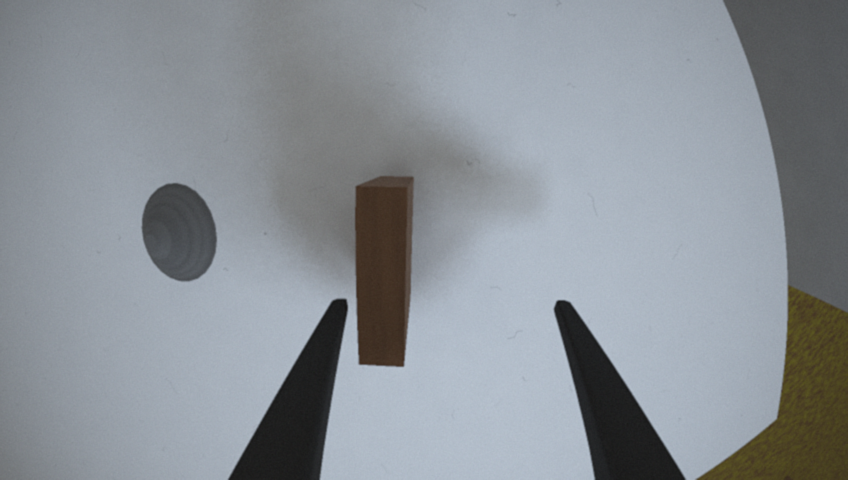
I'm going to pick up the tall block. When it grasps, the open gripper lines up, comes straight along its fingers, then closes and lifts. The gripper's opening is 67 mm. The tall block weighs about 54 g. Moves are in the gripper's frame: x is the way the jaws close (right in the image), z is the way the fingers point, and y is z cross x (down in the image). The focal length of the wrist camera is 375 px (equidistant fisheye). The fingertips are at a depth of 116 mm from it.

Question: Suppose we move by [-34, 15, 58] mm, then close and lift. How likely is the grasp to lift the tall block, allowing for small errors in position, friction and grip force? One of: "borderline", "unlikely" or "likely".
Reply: likely

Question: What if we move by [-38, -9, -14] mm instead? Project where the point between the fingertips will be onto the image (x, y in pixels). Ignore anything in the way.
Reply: [320, 317]

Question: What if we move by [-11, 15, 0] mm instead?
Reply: [418, 335]
